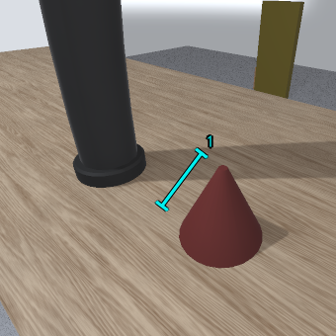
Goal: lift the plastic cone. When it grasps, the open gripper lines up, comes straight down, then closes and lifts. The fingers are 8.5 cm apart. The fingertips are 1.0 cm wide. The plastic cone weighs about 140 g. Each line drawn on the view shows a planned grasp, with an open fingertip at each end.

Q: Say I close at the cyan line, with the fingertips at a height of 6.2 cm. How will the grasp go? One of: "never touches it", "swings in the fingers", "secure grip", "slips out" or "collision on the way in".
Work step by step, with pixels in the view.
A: Open fingertips: (161, 205) and (201, 153)
Way in: clear.
Between the pads: nothing. They close 1.9 cm to the side of it.
Answer: never touches it
